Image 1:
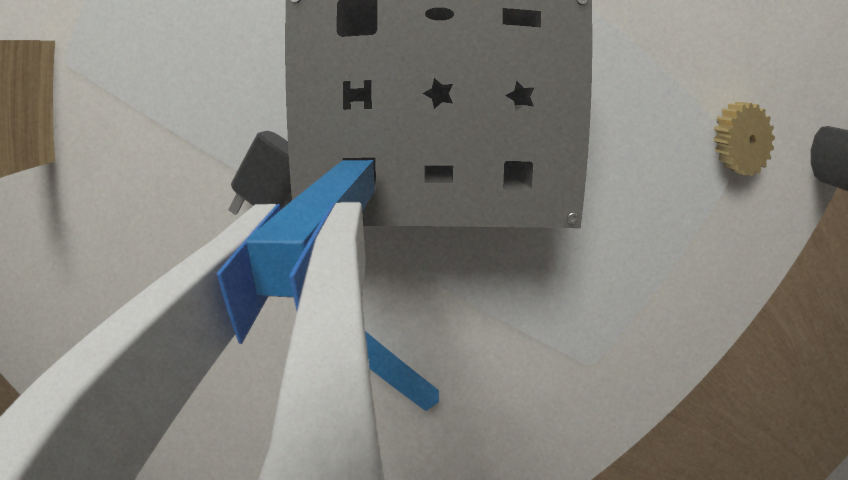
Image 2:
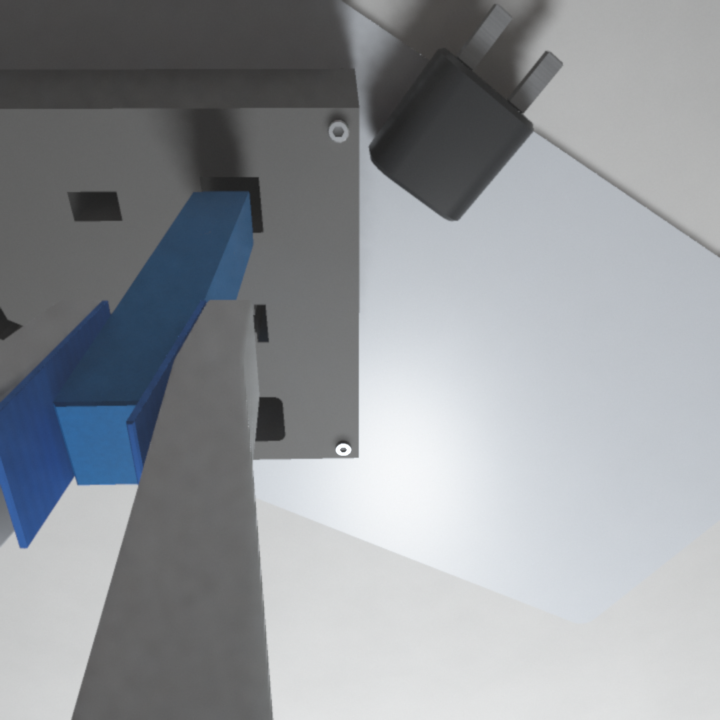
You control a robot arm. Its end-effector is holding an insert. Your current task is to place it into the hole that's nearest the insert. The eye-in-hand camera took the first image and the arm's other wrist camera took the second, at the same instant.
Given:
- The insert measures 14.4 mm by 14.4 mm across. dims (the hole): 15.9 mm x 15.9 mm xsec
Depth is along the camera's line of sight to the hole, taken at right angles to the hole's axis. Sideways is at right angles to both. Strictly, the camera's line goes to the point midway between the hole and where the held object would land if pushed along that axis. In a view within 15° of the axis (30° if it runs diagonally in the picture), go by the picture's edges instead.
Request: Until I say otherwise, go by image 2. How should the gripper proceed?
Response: Tilt the insert's back end 2° away from the camera, pivoting on its tip. Shift the insert 0.7 mm right and 1.1 mm toward the camera. Then guide it straight in.
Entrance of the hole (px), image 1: (359, 174)
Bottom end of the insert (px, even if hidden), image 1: (358, 175)
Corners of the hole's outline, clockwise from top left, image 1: (342, 158), (375, 157), (376, 190), (343, 190)
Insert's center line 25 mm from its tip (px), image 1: (346, 189)
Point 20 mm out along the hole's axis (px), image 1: (350, 182)
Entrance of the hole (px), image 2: (232, 205)
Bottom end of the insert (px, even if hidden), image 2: (224, 218)
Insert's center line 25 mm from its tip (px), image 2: (208, 252)
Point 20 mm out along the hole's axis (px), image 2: (221, 233)
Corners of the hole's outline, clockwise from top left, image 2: (199, 177), (258, 176), (263, 232), (207, 233)
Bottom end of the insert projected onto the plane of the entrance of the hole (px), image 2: (228, 208)
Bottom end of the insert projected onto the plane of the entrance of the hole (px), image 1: (361, 172)
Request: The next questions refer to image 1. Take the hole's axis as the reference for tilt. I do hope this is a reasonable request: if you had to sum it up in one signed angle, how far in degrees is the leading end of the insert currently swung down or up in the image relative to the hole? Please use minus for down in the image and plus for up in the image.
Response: +2°
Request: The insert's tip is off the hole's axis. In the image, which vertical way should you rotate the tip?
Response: Down
